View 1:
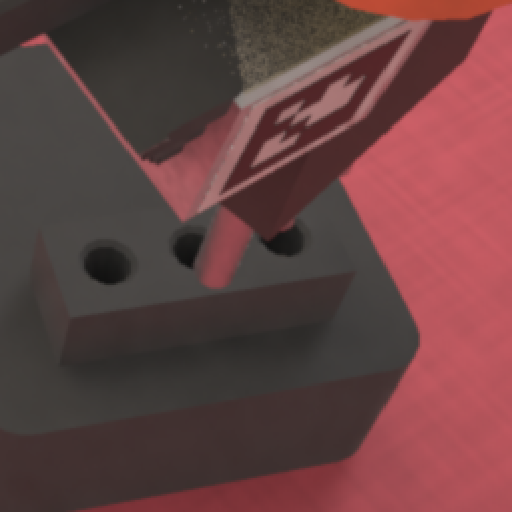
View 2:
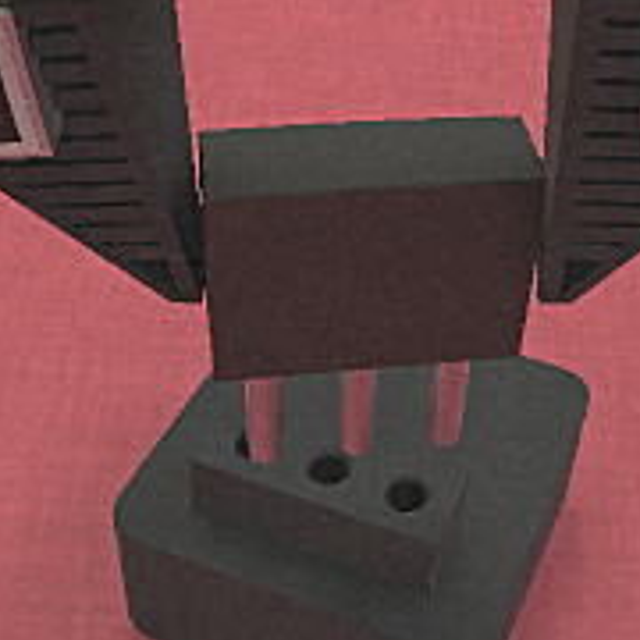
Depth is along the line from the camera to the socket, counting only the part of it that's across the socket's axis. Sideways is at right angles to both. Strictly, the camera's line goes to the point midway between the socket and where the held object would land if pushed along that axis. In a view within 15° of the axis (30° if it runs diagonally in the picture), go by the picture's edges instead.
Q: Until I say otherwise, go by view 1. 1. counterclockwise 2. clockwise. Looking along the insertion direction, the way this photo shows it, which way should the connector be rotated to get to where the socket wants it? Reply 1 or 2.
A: 2
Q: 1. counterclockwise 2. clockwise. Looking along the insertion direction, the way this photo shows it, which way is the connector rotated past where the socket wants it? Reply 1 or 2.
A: 1
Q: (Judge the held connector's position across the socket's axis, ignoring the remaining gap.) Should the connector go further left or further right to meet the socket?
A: left
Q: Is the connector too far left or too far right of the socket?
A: right
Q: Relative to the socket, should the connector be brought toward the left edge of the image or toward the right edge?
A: It should be brought toward the left edge.
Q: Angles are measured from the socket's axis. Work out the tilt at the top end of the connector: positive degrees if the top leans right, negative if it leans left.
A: +1.7°
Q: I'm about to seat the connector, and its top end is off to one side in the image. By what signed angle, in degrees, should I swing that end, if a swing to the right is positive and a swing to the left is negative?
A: -1.7°
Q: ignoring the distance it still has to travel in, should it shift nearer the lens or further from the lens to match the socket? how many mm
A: further from the lens, 0.8 mm
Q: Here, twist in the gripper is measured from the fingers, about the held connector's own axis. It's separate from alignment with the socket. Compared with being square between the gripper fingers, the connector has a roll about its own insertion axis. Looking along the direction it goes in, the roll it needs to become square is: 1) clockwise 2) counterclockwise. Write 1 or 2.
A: 1
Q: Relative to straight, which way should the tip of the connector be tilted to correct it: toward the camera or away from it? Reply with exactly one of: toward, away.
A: toward
